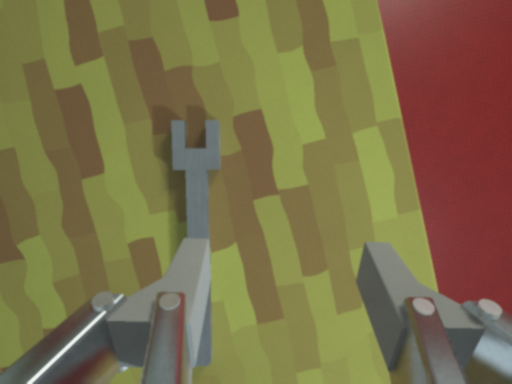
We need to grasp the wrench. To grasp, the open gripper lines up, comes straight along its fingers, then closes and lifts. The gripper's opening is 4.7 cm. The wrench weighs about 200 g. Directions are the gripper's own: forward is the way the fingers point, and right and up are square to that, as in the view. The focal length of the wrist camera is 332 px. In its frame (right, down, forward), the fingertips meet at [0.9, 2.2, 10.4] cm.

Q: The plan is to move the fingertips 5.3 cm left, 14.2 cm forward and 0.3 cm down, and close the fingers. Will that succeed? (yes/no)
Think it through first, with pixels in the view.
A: Open fingertips: [160, 124] and [228, 126]
Their height above the table: 0.9 cm
Way in: clear.
The fingers overlap it by 0.4 cm from their tips.
Width at the pads: 3.2 cm
Once gripped, the pads press on it head-on.
Weight: about 200 g
Center of mass: [198, 234]
The pads can hold that.
Answer: yes
